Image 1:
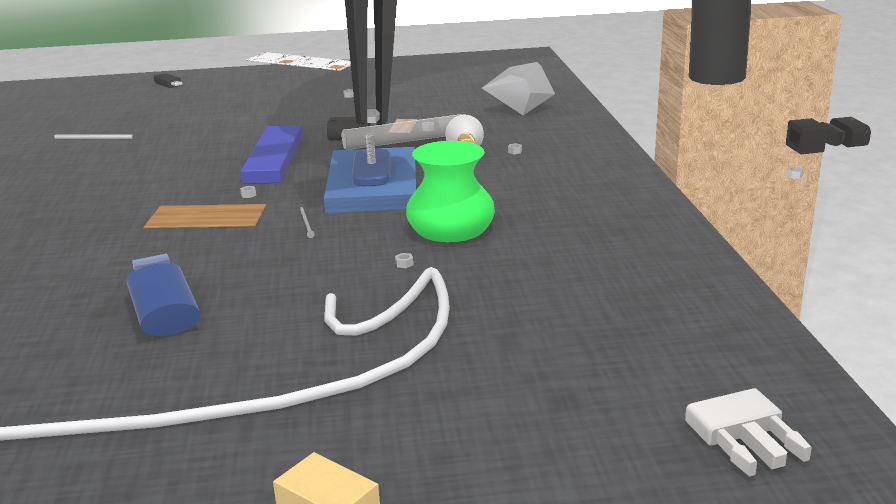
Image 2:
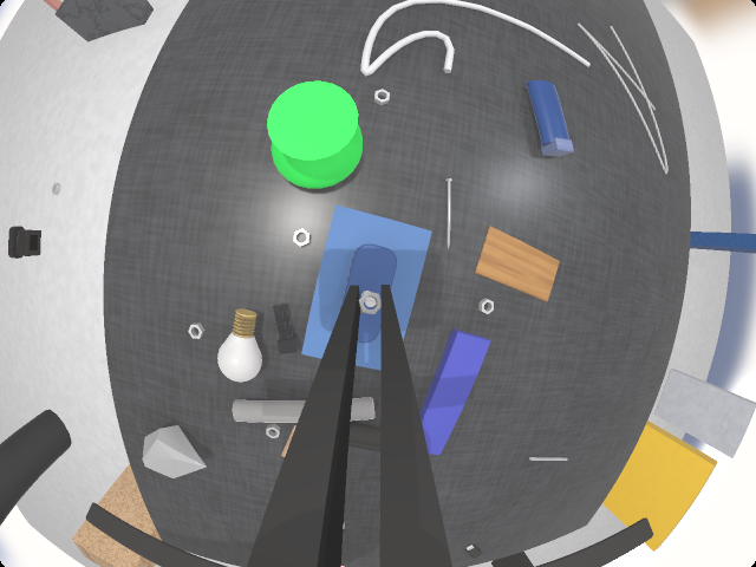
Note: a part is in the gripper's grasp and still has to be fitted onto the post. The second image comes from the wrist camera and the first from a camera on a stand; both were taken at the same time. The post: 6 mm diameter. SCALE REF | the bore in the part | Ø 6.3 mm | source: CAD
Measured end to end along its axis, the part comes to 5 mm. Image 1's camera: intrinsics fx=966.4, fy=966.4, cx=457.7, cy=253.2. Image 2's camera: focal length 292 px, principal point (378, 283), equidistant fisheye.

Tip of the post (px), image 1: (369, 134)
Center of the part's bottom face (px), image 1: (371, 119)
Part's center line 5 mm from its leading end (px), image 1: (371, 113)
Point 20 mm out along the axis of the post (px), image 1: (367, 106)
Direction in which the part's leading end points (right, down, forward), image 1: [-0.03, 0.76, 0.64]
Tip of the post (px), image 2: (370, 301)
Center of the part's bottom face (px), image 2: (369, 303)
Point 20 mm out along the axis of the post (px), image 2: (376, 309)
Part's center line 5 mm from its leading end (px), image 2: (370, 302)
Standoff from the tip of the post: 1.1 cm
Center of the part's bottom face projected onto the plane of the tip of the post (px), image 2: (366, 299)
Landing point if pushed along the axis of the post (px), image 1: (372, 134)

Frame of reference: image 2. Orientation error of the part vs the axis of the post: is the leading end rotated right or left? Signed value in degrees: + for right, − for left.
-1

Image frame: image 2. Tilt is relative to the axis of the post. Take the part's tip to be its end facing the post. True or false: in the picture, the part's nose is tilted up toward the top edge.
False

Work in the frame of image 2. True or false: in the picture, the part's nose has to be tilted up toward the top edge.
True

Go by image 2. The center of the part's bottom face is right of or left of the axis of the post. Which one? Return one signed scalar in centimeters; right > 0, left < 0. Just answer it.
-0.2

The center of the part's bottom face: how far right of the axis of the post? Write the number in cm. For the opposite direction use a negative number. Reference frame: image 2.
-0.2

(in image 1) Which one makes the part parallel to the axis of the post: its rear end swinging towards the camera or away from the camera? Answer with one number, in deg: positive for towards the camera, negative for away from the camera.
-15

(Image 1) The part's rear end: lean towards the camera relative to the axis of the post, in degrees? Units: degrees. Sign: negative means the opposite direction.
15
